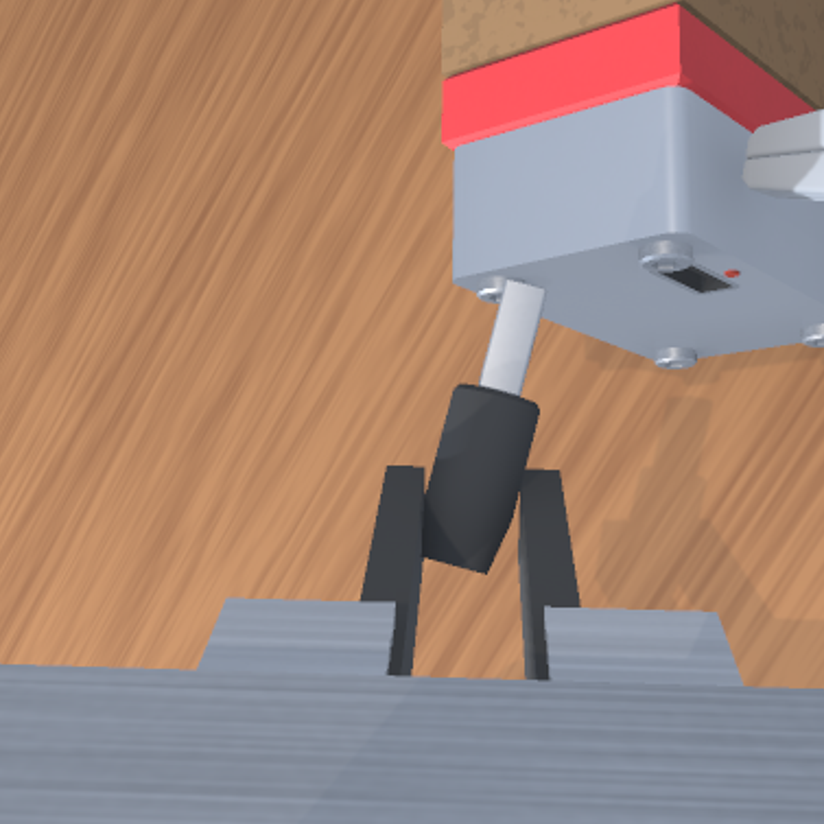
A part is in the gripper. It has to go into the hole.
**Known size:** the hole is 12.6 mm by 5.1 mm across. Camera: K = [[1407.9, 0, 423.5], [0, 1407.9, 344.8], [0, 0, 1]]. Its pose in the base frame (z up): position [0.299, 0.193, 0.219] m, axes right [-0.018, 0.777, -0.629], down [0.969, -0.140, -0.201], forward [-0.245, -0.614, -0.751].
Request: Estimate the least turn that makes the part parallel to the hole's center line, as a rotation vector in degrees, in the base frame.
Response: [0, 4, 14]

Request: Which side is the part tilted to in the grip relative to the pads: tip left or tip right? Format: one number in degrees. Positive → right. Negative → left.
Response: 13.5

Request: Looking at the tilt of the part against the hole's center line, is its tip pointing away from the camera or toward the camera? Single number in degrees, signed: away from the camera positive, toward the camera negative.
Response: -3.8

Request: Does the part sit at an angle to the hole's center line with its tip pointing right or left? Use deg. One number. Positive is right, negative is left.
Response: 14.7

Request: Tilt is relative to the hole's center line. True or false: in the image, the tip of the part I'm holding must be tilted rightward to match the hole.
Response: False

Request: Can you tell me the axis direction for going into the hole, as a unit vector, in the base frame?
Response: [-1.00, 0.00, 0.00]

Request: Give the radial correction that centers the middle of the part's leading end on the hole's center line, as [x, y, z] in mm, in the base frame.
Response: [0.0, -0.4, -39.9]

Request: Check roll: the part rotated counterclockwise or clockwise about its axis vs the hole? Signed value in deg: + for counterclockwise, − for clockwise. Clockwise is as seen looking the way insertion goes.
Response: -37.3

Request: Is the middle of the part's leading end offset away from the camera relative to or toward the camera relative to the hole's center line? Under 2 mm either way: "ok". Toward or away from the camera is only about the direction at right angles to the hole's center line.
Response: toward

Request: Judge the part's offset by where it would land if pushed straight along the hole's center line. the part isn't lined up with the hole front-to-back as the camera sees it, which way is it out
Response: forward, toward the camera

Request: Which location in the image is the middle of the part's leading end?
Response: [525, 293]

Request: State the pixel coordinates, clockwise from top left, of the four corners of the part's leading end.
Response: [506, 277], [547, 287], [543, 308], [504, 298]

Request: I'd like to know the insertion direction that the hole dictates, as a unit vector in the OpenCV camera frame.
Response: [0.02, -0.97, 0.24]

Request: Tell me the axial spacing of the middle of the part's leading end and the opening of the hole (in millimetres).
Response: 11.6 mm

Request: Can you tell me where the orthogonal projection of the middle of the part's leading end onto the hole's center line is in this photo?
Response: [698, 363]

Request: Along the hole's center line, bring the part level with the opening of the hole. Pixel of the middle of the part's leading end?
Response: [525, 193]
